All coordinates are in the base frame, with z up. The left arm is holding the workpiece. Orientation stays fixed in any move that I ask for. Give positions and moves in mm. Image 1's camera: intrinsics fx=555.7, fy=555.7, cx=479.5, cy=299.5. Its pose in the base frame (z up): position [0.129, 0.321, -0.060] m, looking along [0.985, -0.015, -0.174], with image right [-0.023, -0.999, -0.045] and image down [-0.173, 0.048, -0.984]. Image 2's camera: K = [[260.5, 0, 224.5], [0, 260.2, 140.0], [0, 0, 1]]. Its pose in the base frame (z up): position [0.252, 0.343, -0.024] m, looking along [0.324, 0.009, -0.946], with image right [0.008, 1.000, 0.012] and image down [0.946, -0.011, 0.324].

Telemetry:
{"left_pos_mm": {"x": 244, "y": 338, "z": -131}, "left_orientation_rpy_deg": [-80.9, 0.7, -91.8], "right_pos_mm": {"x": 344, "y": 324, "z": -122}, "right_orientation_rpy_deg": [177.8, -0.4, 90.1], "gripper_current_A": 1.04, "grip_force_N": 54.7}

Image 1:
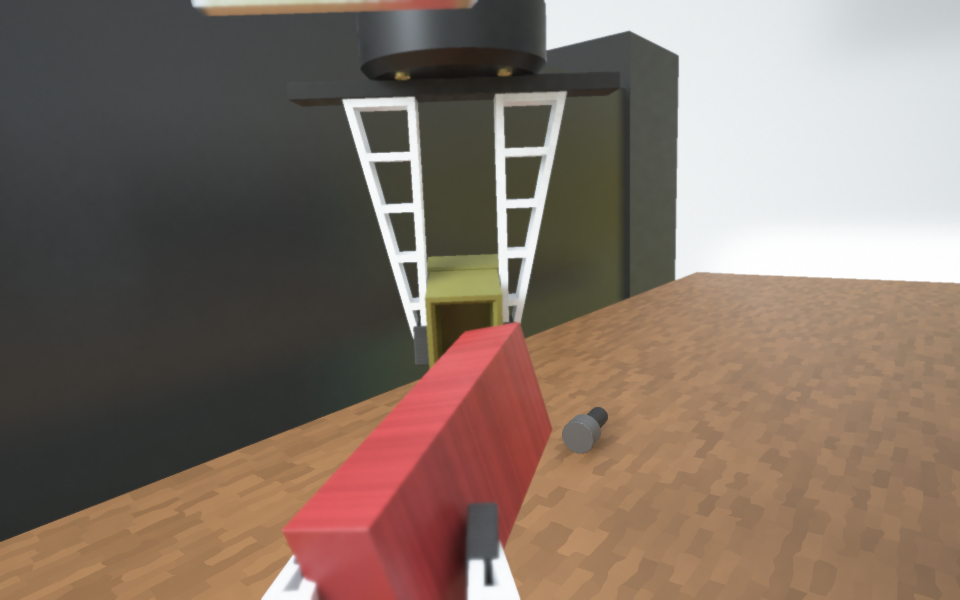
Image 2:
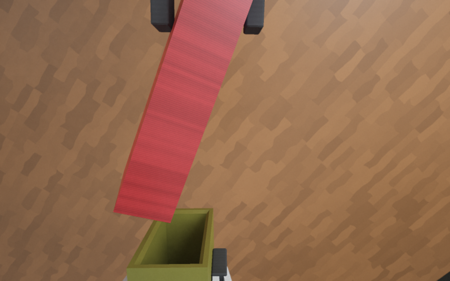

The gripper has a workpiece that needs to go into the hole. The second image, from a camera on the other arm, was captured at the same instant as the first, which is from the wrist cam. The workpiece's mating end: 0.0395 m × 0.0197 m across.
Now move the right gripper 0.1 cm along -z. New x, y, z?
{"x": 344, "y": 324, "z": -123}
